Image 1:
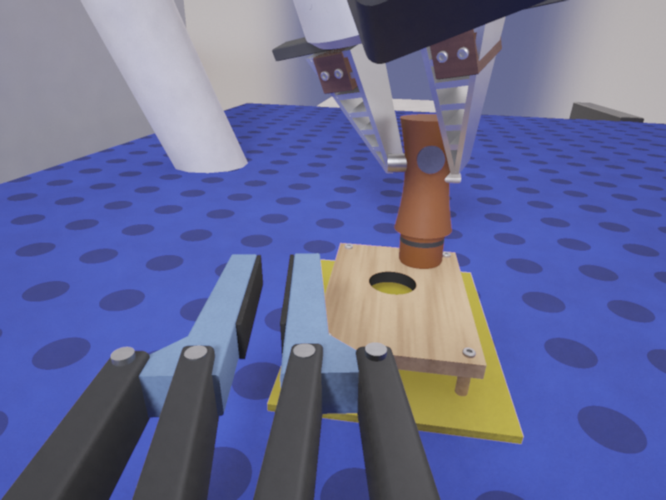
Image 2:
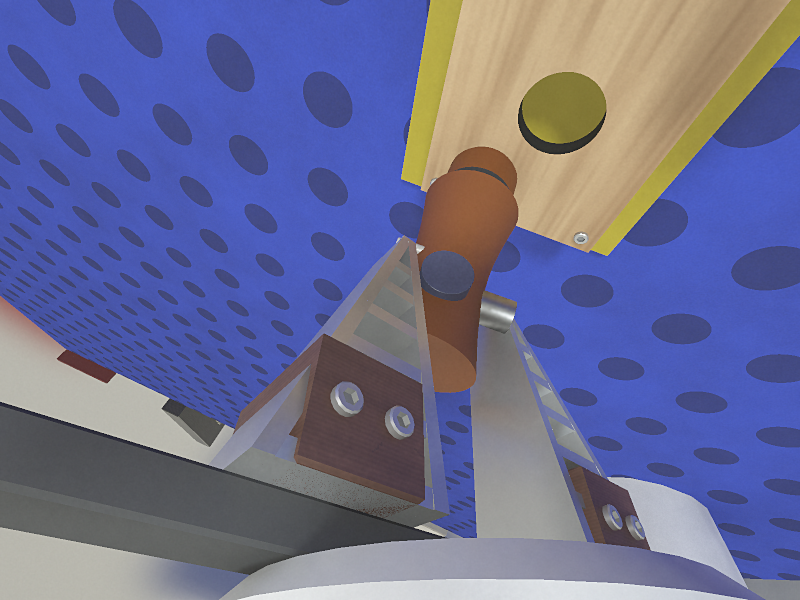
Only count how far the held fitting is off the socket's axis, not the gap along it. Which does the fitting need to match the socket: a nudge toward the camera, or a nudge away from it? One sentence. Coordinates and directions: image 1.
It needs a nudge toward the camera.

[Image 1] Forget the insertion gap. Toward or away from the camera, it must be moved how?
Toward the camera

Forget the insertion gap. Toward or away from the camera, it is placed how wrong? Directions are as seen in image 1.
Too far away from the camera

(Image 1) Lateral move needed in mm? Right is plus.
-12.5 mm

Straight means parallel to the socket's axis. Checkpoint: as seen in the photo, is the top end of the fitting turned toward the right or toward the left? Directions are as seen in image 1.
left

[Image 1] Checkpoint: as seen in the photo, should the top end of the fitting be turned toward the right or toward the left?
right
